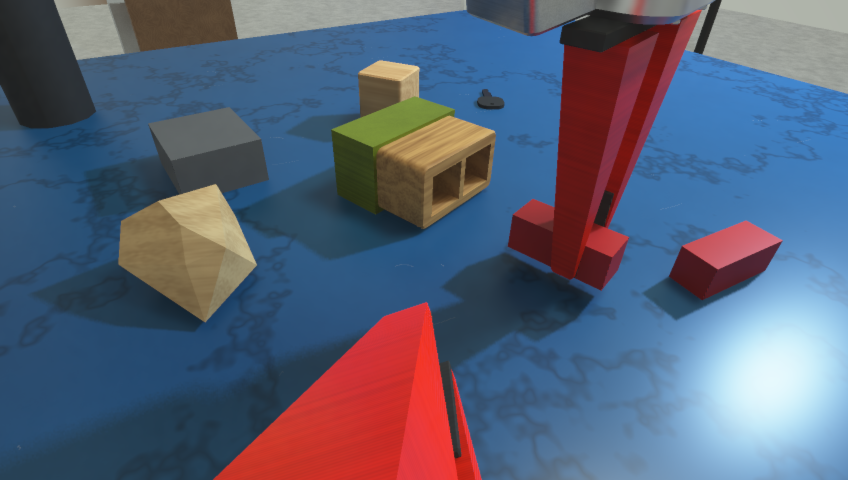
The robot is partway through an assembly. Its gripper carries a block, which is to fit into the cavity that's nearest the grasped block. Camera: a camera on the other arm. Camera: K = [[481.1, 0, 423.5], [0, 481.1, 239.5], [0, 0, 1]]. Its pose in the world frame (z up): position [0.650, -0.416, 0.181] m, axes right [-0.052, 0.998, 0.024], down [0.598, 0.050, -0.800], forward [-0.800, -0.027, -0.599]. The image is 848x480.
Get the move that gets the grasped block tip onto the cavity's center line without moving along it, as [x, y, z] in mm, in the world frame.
[-0.4, 0.3, 0.7]

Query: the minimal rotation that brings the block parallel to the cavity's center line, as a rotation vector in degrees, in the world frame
[0, 0, 0]

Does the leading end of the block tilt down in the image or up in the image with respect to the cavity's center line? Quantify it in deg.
0°

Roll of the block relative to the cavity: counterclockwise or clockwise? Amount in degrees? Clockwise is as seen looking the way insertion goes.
0°

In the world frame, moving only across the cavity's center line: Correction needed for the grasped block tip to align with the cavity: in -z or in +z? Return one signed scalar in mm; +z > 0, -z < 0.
0.7

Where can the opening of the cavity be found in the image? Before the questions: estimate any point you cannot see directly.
(446, 188)

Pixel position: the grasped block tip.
(520, 222)

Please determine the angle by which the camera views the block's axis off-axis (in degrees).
69°

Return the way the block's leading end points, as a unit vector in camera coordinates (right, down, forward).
[-0.77, -0.40, 0.51]
